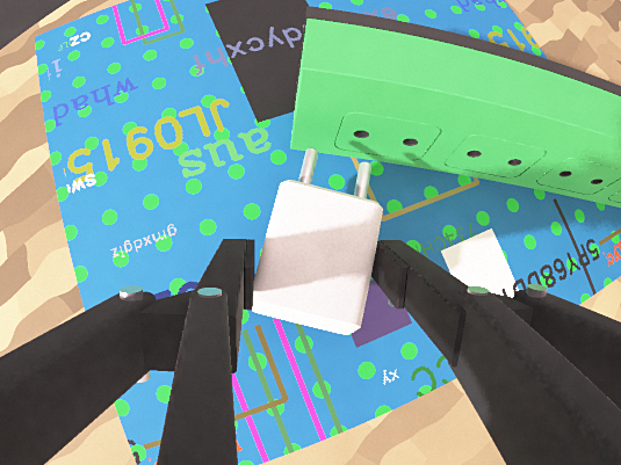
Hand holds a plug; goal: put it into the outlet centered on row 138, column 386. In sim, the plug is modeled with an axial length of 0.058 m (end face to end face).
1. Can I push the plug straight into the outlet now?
No. Tilt the plug's rear end 6.8° right and 4.0° away from the camera, pivoting on its tip. Move the plug 16.5 mm right and 8.4 mm away from the camera. Then slide it straight in.
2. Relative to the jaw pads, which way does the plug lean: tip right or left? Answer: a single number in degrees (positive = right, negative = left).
14.1
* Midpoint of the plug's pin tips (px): (339, 157)
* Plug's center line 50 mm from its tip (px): (307, 297)
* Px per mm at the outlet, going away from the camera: 1.3
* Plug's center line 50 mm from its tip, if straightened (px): (327, 302)
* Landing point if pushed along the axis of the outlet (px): (341, 124)
